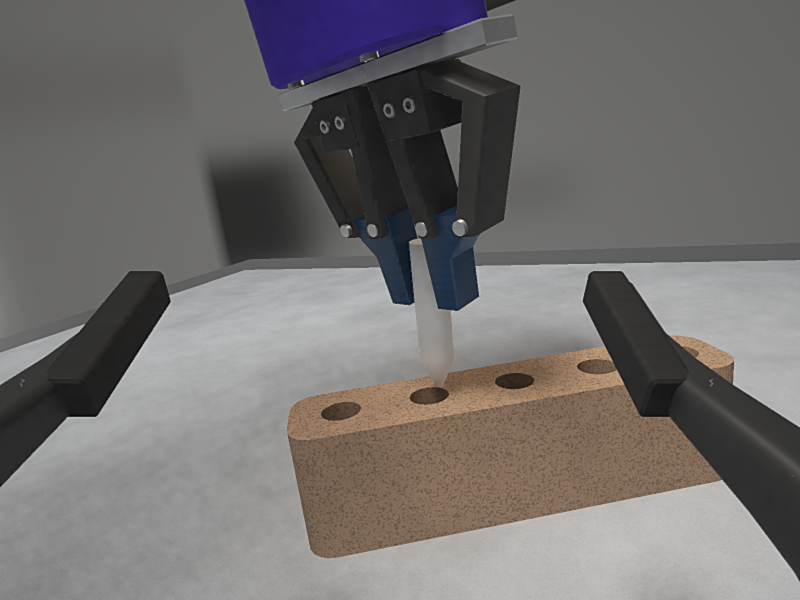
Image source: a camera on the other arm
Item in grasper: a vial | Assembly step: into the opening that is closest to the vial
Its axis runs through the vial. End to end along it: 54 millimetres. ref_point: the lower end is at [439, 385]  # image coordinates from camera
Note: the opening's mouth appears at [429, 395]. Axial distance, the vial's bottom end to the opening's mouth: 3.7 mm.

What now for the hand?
Shift the vial 4 mm left. Then push it straight in.
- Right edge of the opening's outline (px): [448, 393]
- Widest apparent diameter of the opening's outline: 40 px
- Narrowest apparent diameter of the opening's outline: 17 px
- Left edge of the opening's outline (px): [409, 397]
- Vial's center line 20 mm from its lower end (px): [435, 335]
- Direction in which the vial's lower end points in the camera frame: [0.10, 0.95, 0.30]
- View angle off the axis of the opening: 65°
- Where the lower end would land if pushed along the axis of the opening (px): [440, 394]
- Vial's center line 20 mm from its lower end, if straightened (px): [433, 334]
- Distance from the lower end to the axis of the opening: 4 mm
